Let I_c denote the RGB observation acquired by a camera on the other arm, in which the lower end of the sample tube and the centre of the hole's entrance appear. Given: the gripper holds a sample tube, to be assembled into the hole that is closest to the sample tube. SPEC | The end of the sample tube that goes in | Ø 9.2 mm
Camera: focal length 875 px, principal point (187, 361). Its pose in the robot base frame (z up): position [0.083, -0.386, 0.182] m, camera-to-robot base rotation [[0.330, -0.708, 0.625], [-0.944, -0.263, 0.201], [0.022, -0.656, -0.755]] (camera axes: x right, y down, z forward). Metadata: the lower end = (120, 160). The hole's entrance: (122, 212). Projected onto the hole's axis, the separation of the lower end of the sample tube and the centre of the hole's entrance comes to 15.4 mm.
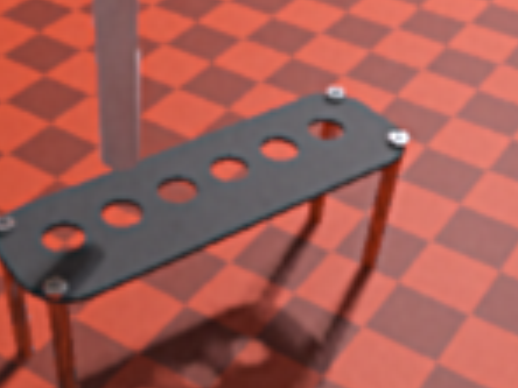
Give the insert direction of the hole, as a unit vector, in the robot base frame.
[0.00, 0.00, -1.00]
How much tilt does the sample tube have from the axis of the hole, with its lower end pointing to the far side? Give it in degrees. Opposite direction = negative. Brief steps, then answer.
If it were straight, the sample tube would be seen about 54° from end-on
It's seen about 57° from end-on
Its rear end leans 57 - 54 = 3° to the far side, so its lower end points to the near side
Answer: -3
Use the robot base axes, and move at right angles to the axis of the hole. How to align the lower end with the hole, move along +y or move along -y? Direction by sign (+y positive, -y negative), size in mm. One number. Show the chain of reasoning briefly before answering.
Move right ≈ -0.1 mm, along [0.40, -0.92, 0.00]
Move to the far side ≈ 0.4 mm, along [0.92, 0.40, 0.00]
y: -0.1 × -0.92 + 0.4 × 0.4 = 0.3 mm
Answer: 0.3
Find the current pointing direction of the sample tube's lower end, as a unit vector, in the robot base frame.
[-0.06, -0.01, -1.00]
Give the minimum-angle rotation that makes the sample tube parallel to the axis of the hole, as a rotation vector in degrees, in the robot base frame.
[1, -3, 0]
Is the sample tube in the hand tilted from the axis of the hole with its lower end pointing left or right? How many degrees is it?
1 degree left
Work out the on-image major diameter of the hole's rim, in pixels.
41
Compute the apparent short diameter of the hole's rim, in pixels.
26
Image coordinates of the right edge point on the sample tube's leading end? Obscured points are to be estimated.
(138, 160)
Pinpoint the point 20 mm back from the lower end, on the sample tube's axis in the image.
(117, 79)
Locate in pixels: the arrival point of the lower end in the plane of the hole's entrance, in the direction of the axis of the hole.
(122, 213)
